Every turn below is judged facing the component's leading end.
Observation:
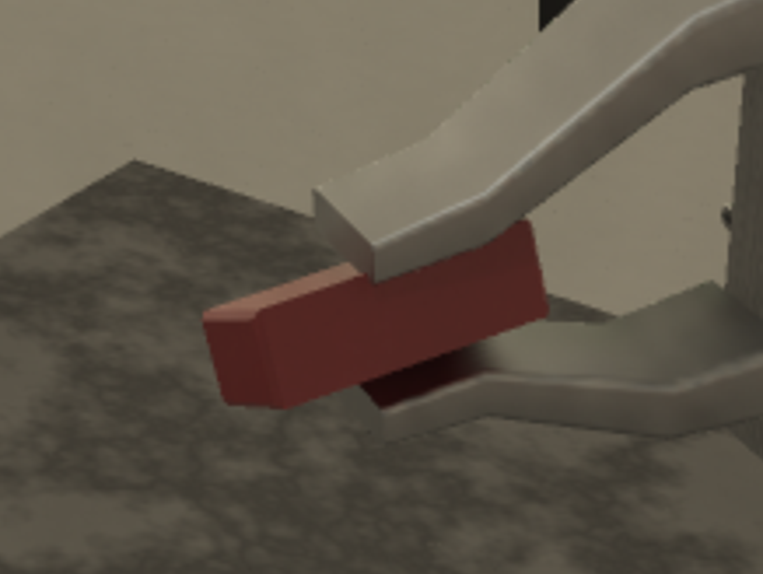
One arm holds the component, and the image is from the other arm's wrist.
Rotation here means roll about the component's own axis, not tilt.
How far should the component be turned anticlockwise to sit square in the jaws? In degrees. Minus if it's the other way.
-27
